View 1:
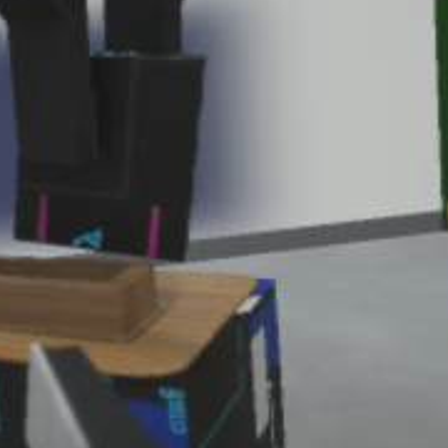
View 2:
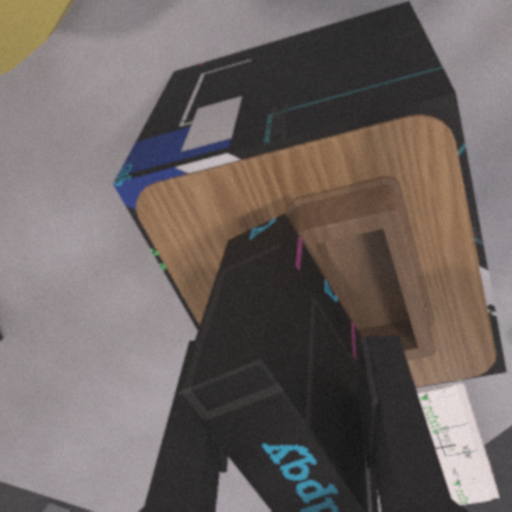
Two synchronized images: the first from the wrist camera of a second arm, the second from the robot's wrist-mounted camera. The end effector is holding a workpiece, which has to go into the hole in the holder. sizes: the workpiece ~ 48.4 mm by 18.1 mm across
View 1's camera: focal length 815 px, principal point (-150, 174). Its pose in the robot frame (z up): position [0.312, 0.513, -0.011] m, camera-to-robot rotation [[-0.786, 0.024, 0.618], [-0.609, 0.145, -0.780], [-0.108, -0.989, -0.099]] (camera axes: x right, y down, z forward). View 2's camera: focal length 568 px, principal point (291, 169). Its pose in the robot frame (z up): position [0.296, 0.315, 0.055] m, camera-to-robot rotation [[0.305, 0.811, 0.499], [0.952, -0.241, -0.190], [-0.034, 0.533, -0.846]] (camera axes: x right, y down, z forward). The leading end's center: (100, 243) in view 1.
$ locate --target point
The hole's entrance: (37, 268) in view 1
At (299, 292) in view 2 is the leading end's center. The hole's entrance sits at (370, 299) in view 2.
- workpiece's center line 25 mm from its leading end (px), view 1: (106, 162)
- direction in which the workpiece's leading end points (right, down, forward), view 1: [-0.01, 0.98, 0.21]
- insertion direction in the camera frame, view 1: [0.11, 0.99, 0.10]
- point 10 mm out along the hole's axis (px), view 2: (373, 325)
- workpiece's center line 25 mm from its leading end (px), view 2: (293, 352)
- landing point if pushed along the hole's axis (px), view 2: (299, 282)
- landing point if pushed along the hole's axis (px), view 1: (101, 256)
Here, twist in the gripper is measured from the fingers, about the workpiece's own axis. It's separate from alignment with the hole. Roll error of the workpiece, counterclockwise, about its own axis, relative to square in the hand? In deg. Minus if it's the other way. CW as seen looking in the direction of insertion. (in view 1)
28.0
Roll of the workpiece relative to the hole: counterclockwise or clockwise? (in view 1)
counterclockwise
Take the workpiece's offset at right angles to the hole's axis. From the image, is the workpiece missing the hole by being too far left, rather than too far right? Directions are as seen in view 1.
No
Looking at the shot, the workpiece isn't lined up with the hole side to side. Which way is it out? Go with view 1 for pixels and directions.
Right
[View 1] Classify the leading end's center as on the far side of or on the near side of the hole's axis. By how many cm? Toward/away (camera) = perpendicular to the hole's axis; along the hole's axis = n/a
1.2 cm to the far side
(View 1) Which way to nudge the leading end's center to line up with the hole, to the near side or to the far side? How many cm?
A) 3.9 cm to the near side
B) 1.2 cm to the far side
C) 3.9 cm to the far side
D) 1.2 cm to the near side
D
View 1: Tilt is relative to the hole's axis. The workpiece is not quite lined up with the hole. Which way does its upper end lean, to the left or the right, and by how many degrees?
To the right, 8.0°
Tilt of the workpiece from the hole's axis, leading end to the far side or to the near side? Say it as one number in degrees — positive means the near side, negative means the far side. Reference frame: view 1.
-4.6
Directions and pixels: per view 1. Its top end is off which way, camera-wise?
Toward the camera.
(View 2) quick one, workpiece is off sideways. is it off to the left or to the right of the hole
to the left
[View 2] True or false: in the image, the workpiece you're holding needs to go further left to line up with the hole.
False
